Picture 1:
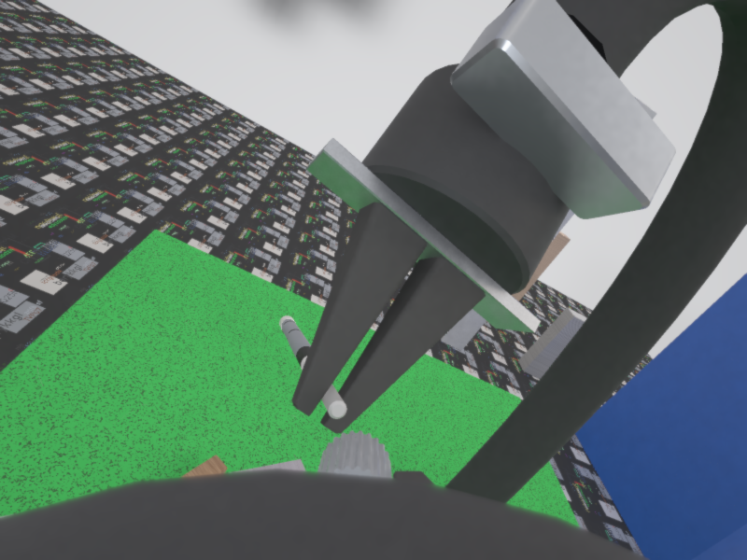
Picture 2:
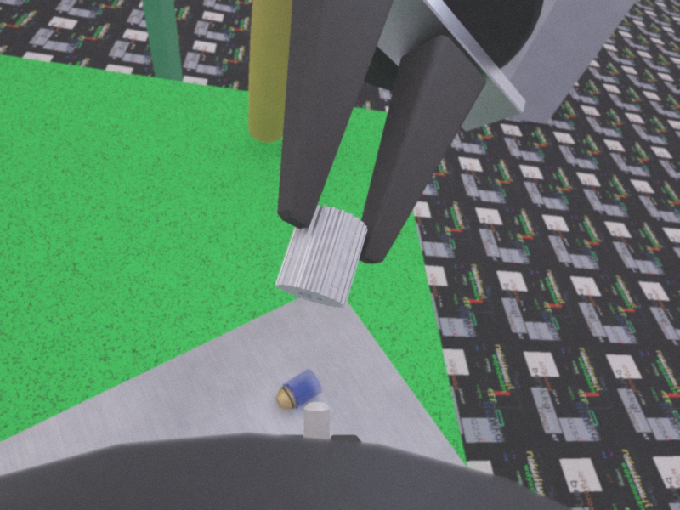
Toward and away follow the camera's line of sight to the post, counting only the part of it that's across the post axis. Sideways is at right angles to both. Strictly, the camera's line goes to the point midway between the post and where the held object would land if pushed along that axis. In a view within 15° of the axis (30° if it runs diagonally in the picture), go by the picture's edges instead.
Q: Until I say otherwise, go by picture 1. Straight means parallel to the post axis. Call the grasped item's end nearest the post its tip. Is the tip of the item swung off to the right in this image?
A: Yes.
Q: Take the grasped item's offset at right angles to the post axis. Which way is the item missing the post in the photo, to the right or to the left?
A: It's missing it to the left.
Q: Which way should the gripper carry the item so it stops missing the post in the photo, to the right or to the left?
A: It should carry it to the right.
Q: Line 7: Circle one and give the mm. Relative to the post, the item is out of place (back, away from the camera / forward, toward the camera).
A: Back, away from the camera, 3.7 mm
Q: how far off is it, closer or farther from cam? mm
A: farther, 3.7 mm
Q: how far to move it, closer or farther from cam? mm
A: closer, 3.7 mm
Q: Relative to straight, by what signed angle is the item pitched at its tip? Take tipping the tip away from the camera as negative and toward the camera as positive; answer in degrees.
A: -12°
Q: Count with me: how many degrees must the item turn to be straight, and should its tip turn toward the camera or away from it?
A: 12 degrees, toward the camera.
